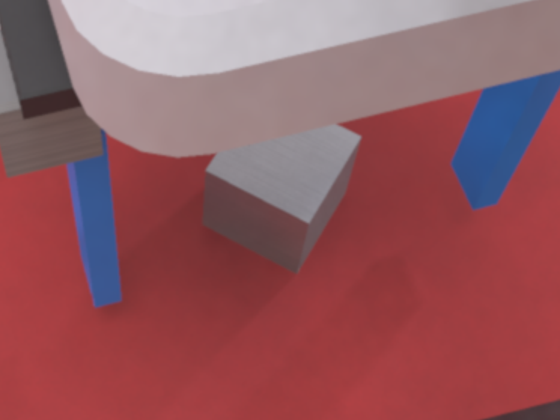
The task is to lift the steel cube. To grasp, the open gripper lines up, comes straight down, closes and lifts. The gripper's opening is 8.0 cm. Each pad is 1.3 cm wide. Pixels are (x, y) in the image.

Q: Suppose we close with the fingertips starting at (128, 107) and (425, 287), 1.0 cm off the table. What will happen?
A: It's held firmly, and lifts cleanly.
